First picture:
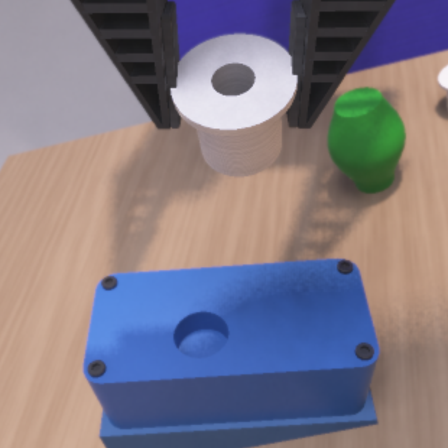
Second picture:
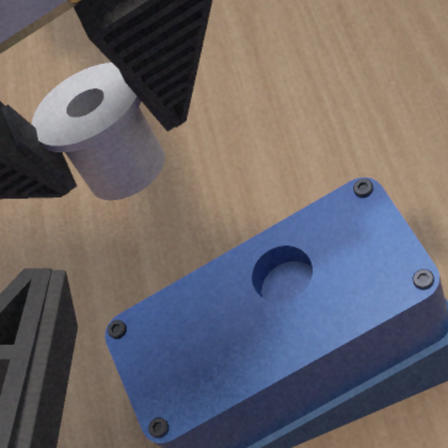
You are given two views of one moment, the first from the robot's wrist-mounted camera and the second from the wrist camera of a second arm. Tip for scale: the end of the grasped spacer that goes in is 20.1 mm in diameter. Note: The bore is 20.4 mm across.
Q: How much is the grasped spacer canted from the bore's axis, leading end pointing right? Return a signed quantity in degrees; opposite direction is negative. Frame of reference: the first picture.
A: 4
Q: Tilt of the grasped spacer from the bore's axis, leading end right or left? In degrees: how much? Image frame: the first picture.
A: 4 degrees right
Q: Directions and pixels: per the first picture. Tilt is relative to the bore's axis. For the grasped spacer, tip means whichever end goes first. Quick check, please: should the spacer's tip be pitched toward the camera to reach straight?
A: Yes
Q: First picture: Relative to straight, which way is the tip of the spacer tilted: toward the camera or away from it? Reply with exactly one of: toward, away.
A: away
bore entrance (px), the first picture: (201, 334)
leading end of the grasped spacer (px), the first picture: (241, 143)
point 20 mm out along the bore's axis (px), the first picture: (194, 300)
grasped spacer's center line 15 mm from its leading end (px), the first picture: (235, 99)
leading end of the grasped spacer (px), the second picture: (127, 169)
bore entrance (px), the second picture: (281, 273)
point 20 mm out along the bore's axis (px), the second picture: (265, 245)
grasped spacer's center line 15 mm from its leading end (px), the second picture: (97, 123)
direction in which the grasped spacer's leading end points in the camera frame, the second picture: [0.35, 0.58, 0.73]
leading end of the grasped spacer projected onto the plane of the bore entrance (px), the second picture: (231, 303)
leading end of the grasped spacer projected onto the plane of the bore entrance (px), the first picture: (252, 330)
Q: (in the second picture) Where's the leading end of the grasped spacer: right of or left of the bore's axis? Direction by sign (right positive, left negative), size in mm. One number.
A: -17
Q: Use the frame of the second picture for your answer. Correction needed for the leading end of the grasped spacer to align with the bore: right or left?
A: right
